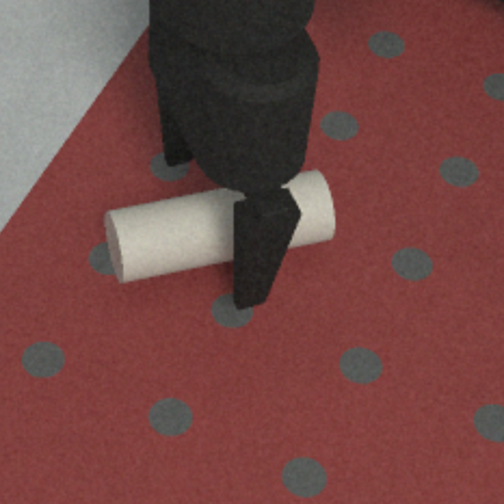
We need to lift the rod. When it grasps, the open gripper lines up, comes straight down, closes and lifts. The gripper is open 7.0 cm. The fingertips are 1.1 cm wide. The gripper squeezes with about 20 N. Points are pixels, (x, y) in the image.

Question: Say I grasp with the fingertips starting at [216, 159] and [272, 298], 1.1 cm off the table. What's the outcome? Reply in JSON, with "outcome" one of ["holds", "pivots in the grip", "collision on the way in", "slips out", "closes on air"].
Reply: {"outcome": "holds"}
